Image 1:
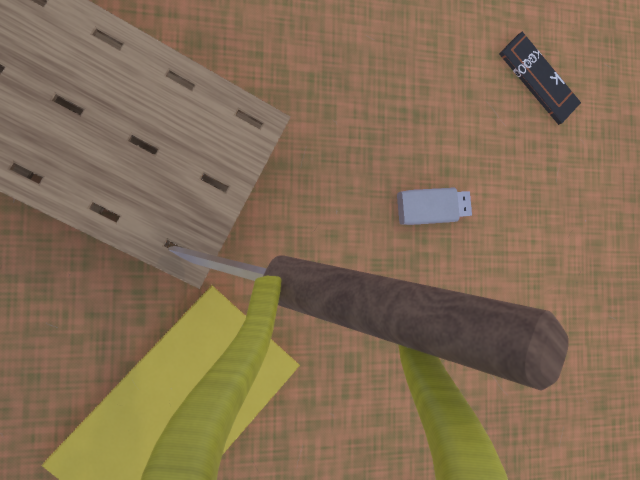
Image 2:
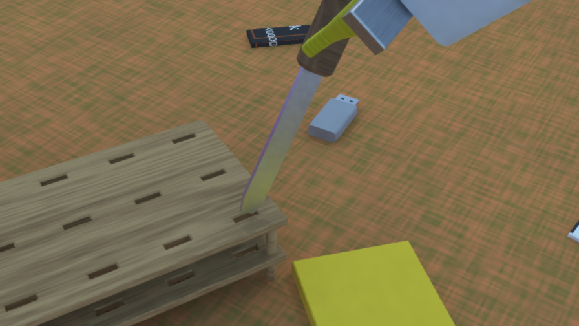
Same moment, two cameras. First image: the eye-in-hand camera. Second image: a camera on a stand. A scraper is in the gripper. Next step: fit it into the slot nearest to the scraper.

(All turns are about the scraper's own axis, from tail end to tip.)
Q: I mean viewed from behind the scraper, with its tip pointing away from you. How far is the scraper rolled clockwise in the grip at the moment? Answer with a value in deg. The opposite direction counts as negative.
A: 30
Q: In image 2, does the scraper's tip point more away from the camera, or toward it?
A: away
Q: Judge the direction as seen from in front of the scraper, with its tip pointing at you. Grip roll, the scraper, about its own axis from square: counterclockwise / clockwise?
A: counterclockwise
